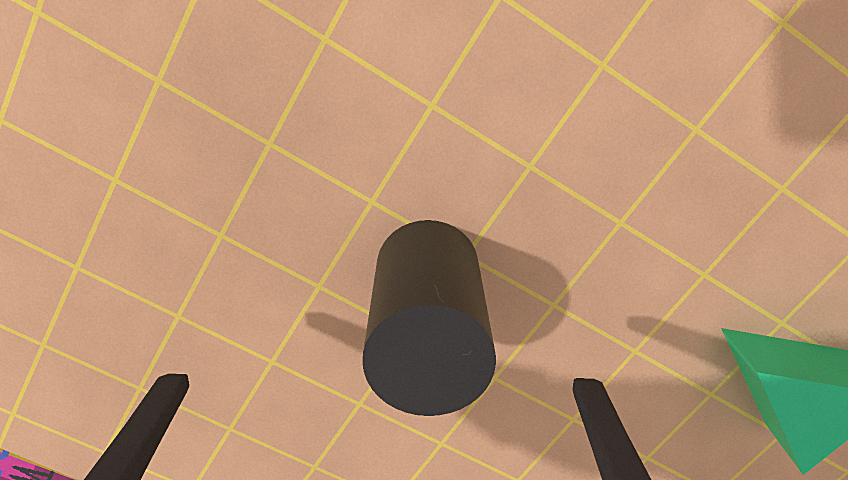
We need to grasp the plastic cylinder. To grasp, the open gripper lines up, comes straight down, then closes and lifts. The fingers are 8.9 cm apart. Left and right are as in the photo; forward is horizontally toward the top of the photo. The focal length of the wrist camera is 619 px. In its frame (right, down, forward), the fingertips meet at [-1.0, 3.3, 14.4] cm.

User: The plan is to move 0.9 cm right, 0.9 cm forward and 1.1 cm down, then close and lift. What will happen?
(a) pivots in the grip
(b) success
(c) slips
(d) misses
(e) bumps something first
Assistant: b

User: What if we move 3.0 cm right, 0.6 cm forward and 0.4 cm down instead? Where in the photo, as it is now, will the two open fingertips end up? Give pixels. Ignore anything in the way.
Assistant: [321, 348] and [701, 352]

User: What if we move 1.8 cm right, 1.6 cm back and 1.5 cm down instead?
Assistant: [287, 395] and [623, 399]
